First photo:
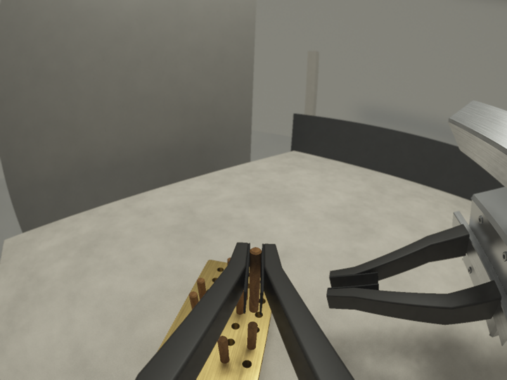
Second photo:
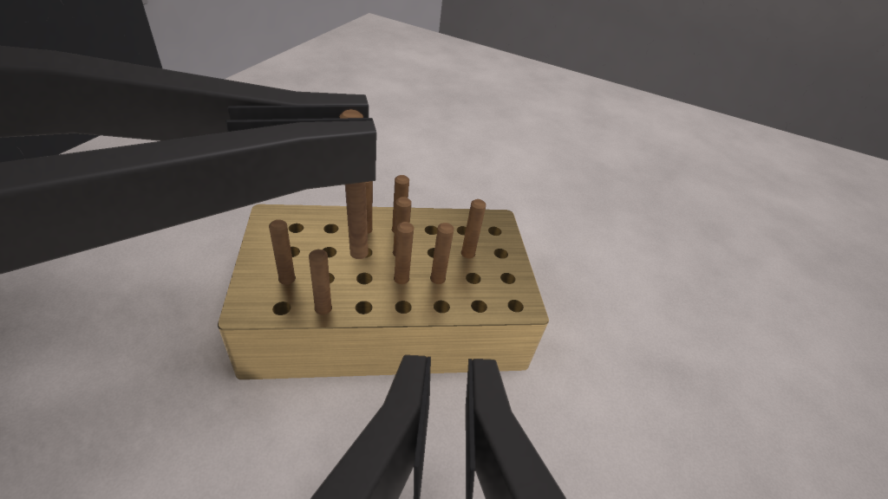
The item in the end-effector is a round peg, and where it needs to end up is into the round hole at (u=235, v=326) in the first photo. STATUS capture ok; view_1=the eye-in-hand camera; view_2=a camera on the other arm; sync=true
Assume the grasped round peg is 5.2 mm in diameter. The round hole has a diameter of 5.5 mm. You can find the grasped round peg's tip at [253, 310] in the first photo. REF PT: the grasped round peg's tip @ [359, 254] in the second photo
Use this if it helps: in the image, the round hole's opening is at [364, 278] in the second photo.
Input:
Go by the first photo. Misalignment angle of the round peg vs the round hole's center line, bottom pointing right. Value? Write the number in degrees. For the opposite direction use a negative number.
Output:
1
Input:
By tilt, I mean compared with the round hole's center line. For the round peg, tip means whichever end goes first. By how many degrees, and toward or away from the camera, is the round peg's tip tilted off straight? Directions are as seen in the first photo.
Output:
2 degrees, away from the camera.
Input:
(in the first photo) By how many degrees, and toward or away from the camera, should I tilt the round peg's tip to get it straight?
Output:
2 degrees, toward the camera.
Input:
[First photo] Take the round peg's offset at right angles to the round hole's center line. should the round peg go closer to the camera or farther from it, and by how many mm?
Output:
farther from the camera, 4 mm
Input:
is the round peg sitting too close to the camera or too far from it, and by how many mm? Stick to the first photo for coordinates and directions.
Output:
too close to the camera, 4 mm
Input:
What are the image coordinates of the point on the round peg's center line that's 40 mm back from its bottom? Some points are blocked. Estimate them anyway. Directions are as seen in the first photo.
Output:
[255, 257]
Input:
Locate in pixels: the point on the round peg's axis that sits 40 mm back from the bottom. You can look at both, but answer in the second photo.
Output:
[352, 130]
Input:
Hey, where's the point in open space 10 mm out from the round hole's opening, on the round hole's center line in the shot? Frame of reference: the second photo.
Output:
[364, 257]
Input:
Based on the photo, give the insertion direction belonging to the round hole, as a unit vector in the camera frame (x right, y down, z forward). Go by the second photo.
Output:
[-0.12, 0.72, 0.69]
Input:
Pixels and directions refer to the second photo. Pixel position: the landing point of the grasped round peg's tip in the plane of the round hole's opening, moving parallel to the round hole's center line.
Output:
[359, 303]
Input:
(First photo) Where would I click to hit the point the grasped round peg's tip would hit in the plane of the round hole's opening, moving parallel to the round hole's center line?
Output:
[252, 330]
